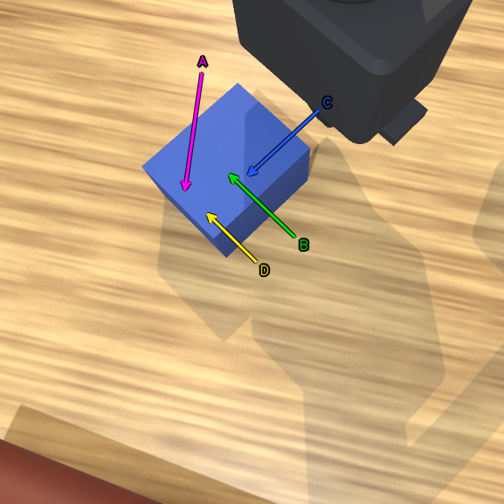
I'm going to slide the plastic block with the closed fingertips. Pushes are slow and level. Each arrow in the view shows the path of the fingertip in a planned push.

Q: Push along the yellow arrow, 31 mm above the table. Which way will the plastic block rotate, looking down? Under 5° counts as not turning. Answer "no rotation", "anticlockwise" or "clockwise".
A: clockwise
